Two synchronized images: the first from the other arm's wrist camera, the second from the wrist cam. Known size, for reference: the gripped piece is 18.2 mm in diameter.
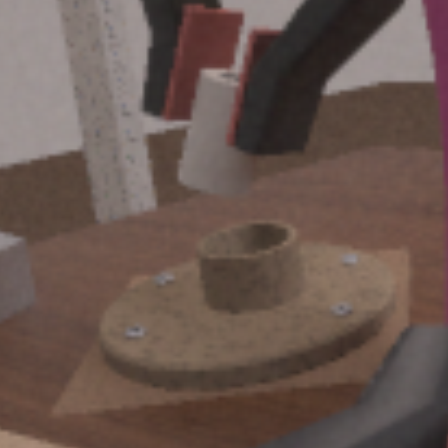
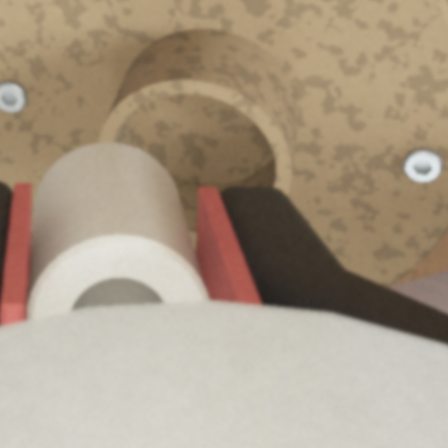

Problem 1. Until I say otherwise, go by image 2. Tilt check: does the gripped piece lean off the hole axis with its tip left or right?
Left
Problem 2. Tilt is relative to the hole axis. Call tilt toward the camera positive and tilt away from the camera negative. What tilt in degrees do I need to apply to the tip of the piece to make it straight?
+17.9°
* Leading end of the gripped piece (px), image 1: x=214, y=184
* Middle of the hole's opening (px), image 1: x=246, y=239
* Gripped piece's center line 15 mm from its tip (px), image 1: x=226, y=129
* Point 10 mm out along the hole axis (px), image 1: x=240, y=203
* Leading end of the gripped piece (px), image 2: x=106, y=212
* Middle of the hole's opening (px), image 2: x=192, y=165
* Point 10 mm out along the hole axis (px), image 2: x=180, y=209
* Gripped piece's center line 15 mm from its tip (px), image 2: x=112, y=264
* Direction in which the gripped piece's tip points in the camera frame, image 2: [0.01, -0.22, 0.98]
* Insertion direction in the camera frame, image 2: [0.26, -0.45, 0.86]
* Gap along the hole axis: 0.014 m
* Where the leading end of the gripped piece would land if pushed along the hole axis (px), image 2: x=130, y=150
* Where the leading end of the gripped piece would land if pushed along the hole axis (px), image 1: x=223, y=235
